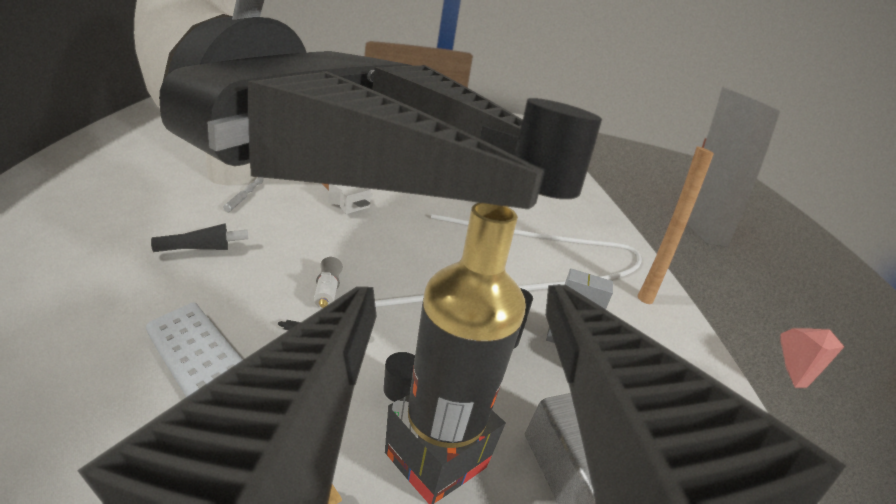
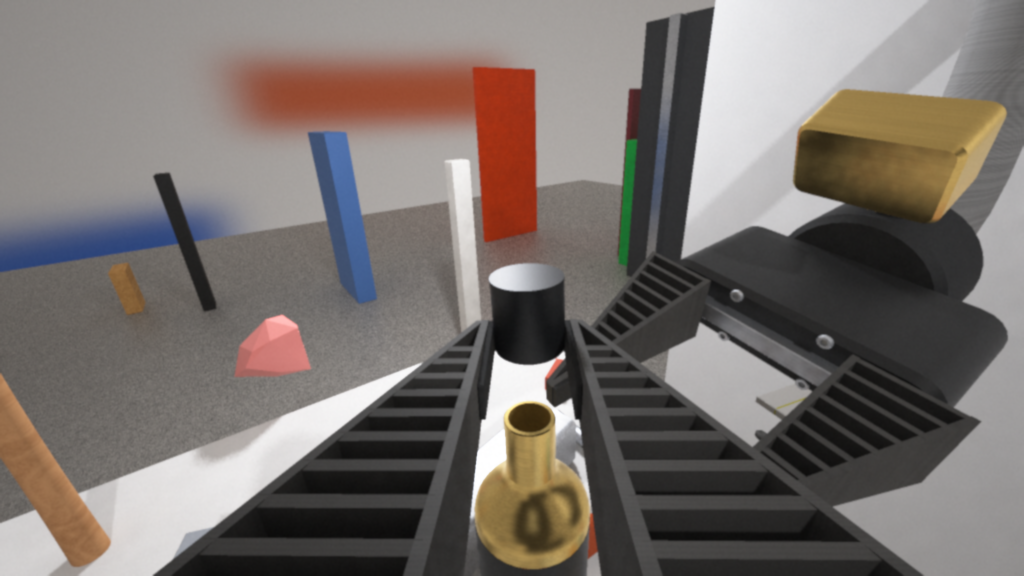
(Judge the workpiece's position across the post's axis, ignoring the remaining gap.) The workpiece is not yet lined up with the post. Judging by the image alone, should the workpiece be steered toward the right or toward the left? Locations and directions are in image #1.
Toward the left
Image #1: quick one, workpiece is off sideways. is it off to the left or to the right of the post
to the right
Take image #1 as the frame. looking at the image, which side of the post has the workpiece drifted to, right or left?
right
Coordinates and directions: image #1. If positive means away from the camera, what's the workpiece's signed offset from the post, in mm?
-5.5 mm
